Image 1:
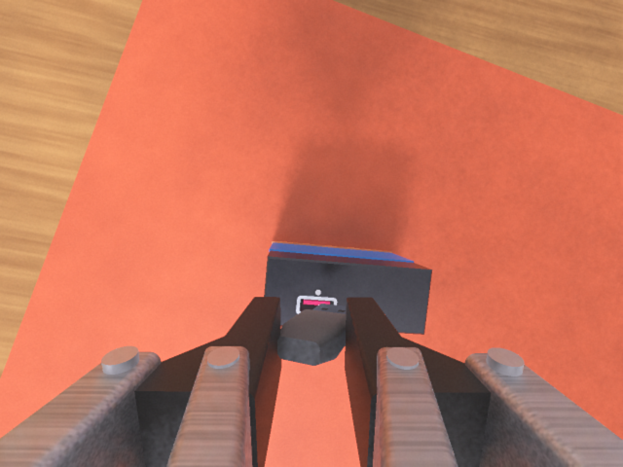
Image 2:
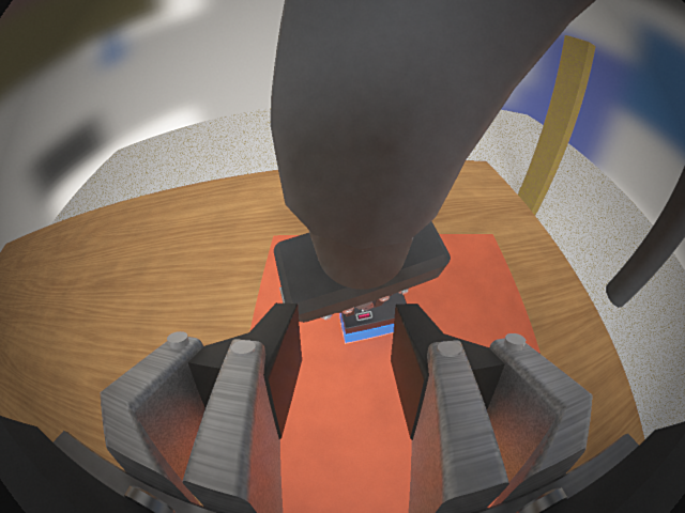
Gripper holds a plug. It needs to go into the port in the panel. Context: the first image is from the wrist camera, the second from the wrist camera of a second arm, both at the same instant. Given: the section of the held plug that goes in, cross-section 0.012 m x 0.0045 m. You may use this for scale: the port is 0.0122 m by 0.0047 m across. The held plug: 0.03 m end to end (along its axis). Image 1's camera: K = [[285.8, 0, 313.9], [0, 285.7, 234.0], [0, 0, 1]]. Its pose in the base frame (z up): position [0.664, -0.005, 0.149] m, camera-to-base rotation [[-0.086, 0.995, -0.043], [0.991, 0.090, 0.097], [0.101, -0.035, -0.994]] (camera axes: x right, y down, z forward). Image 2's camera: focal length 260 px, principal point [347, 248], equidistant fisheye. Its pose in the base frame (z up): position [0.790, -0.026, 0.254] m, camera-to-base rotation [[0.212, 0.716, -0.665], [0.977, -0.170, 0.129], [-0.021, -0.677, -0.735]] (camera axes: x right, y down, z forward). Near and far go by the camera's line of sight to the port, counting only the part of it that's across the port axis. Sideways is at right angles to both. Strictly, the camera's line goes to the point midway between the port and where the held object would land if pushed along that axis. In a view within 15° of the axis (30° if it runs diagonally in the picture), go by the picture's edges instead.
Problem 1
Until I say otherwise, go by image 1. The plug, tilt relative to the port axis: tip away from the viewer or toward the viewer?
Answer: away
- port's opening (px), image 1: [316, 306]
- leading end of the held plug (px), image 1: [338, 312]
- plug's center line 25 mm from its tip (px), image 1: [306, 342]
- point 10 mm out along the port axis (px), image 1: [319, 316]
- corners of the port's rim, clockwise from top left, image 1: [300, 298], [334, 300], [332, 313], [299, 311]
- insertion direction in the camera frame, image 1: [-0.09, -0.07, 0.99]
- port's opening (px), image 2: [364, 315]
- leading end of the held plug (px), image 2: [370, 306]
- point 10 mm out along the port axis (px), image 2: [364, 311]
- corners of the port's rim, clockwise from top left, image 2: [357, 314], [370, 312], [371, 316], [358, 319]
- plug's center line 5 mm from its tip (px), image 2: [368, 304]
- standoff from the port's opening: 12.9 mm
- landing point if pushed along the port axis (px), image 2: [369, 312]
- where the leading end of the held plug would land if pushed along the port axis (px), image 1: [332, 300]
